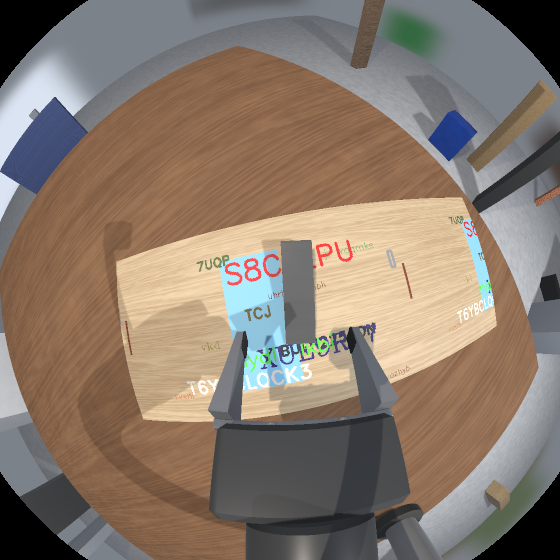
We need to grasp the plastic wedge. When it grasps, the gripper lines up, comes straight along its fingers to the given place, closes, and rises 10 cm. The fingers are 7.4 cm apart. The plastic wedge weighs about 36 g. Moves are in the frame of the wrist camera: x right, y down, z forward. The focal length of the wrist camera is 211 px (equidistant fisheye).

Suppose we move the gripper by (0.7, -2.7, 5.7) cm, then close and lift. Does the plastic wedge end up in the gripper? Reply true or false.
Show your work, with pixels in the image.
Open fingertips: (262, 294) and (336, 292)
Their height above the table: 0.9 cm
Way in: clear.
The fingers overlap it by 1.0 cm from their tips.
Width at the pads: 2.9 cm
Once gripped, the pads press on it head-on.
Weight: about 36 g
Center of mass: (297, 281)
The pads can hold that.
Answer: true

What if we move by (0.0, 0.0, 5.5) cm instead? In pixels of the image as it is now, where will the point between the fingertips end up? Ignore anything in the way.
(293, 320)

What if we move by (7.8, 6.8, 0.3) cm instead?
(382, 401)

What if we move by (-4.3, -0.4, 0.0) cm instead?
(238, 329)

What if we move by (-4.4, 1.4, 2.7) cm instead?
(244, 342)
